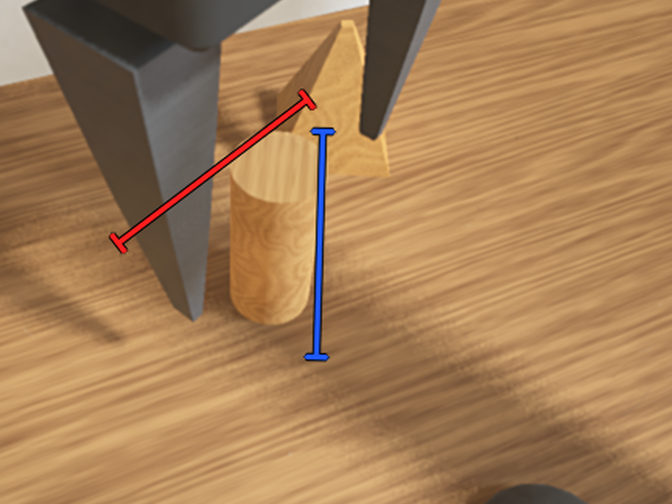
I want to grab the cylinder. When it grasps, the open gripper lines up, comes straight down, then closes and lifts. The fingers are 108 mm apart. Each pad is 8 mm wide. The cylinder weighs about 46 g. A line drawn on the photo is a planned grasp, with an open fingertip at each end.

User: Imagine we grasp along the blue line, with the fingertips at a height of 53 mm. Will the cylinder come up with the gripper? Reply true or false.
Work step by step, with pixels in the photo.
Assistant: Open fingertips: (316, 357) and (323, 131)
Way in: clear.
The fingers overlap it by 28 mm from their tips.
They meet a corner or a slope.
That's too steep for friction to hold.
Answer: false
